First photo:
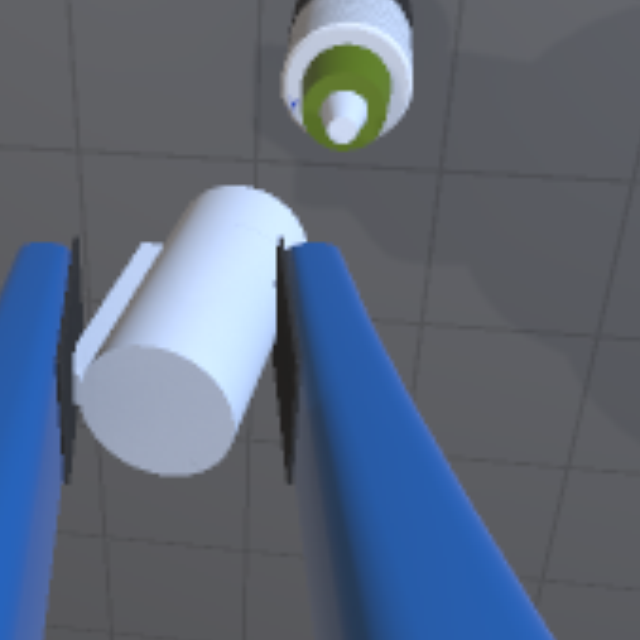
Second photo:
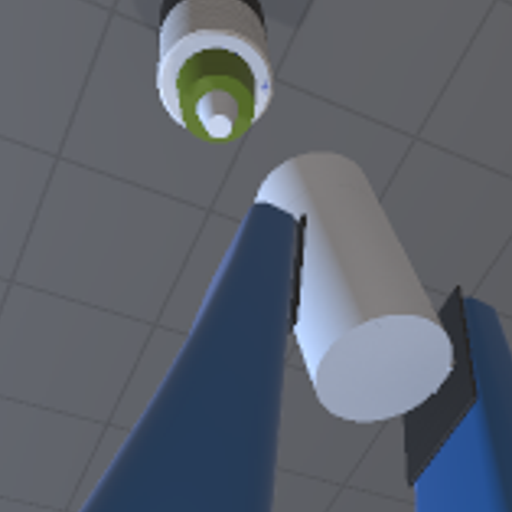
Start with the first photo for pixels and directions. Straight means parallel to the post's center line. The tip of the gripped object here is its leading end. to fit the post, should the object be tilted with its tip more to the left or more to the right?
left

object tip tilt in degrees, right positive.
9

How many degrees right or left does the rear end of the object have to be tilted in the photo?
9° right.

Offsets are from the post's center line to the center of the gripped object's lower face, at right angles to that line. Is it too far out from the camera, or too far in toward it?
Too far out from the camera, 6.0 mm.

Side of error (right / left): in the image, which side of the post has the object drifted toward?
Left
